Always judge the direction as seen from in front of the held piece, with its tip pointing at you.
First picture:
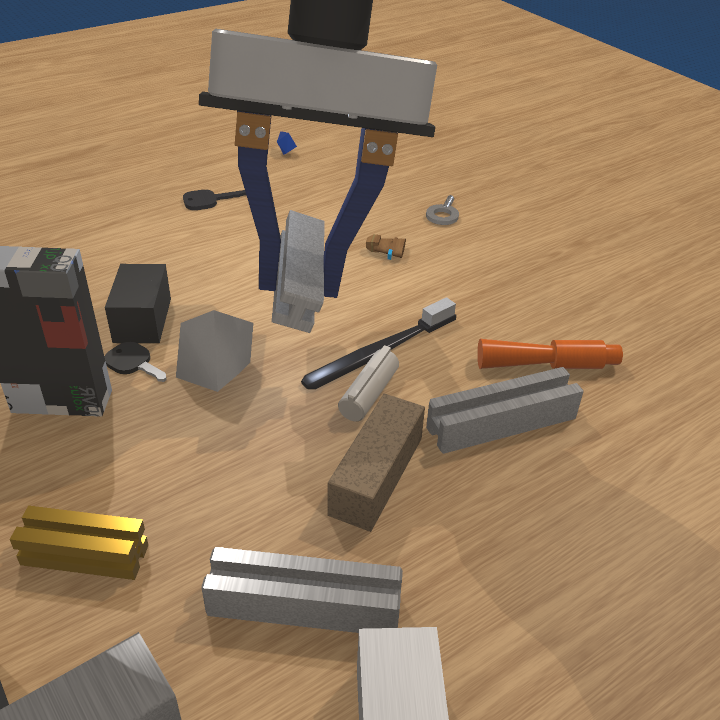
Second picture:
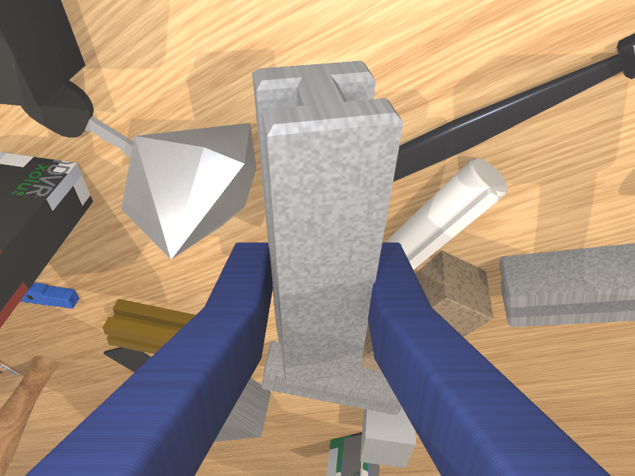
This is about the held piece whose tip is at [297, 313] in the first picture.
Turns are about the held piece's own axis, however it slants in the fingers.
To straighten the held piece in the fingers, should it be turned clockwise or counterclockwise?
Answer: Counterclockwise
